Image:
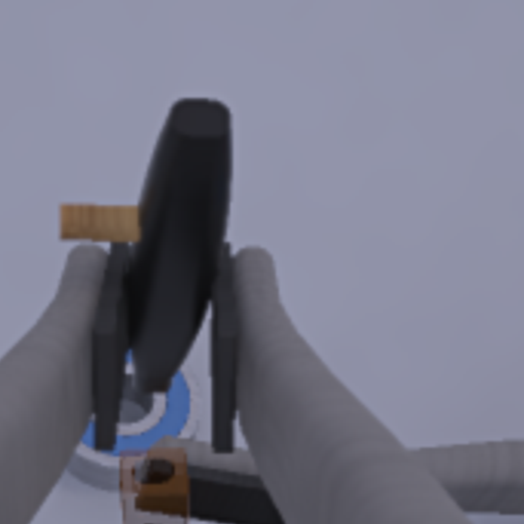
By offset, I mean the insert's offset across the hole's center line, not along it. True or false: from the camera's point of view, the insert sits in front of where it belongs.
False
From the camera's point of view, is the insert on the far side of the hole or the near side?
The far side
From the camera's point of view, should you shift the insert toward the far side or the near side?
The near side
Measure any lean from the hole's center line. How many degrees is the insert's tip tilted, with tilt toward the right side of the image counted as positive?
-6°
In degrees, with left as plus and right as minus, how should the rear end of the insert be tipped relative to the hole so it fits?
+6°
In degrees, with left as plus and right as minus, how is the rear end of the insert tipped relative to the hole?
-6°
